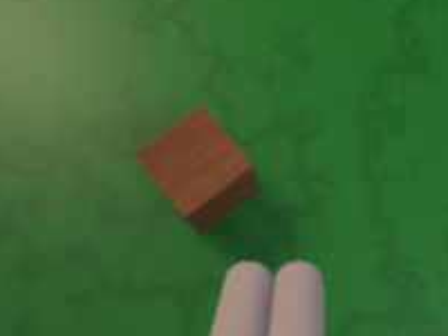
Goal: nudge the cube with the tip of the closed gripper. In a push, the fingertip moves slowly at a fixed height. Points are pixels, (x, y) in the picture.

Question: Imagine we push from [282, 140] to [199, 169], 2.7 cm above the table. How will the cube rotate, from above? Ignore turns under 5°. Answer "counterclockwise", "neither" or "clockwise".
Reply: clockwise
